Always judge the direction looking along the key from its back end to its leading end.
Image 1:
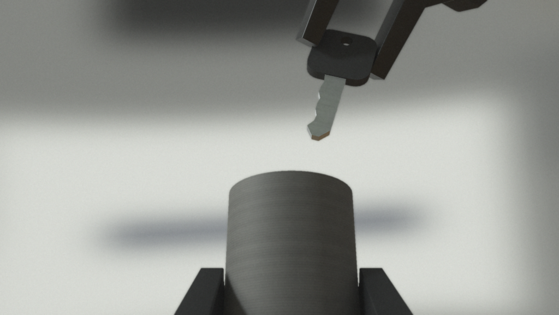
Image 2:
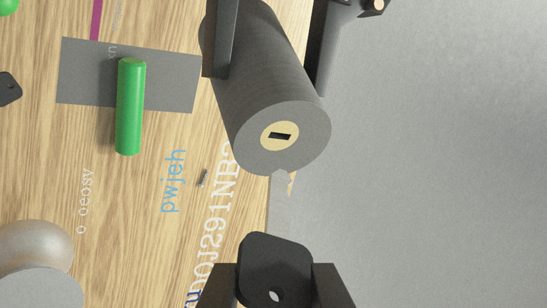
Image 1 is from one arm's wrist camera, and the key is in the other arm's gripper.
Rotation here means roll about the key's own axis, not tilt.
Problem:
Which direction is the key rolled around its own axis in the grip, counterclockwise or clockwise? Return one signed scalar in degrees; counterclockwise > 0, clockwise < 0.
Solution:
-24

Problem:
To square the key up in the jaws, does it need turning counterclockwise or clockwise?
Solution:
counterclockwise
